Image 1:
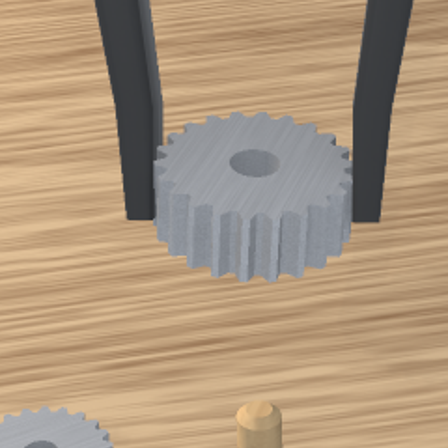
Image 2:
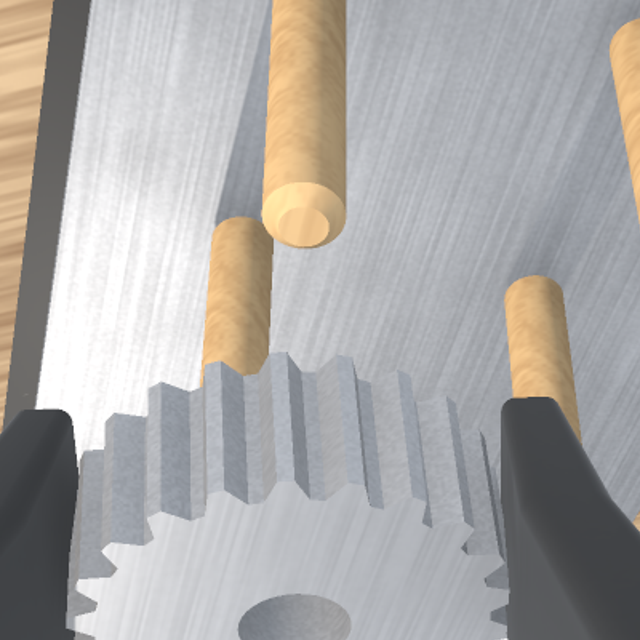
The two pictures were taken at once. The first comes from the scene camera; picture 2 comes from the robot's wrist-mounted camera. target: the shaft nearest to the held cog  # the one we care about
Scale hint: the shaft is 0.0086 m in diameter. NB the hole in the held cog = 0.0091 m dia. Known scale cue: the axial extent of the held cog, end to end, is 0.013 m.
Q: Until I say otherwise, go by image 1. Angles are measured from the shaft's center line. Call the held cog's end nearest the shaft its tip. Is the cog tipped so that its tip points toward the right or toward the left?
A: Its tip points toward the left.
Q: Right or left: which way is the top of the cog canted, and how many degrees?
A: Right, 4 degrees
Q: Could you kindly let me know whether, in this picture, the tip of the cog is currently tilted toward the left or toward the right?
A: The tip is tilted toward the left.
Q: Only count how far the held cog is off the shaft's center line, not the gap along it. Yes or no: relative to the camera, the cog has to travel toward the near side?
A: Yes
